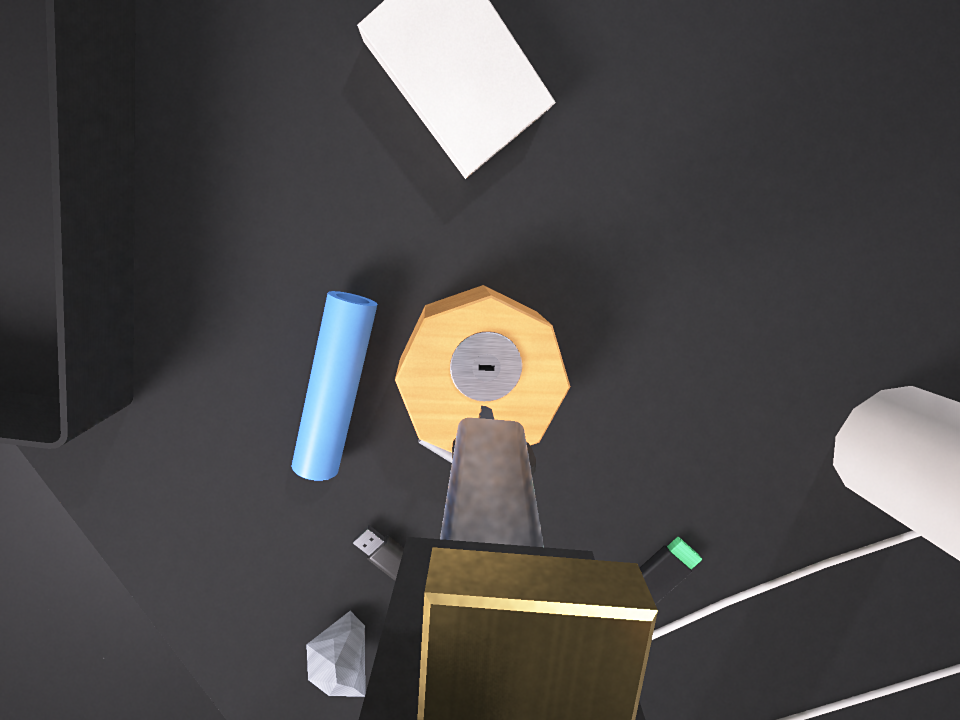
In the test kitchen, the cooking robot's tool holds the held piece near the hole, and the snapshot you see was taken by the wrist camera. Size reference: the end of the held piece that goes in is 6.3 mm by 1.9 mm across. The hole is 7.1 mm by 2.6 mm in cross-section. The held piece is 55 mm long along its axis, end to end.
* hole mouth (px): (486, 367)
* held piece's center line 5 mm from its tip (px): (484, 412)
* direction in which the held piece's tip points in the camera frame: [-0.07, -0.27, 0.96]
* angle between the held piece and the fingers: 5 degrees
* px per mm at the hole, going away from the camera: 2.2
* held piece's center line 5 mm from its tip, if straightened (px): (484, 412)
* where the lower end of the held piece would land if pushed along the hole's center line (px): (478, 391)

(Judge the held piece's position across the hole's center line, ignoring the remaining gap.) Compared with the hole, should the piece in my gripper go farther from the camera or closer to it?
It should go closer to the camera.

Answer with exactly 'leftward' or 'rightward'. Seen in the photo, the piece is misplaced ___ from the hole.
leftward

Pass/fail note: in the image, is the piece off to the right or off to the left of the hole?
Off to the left
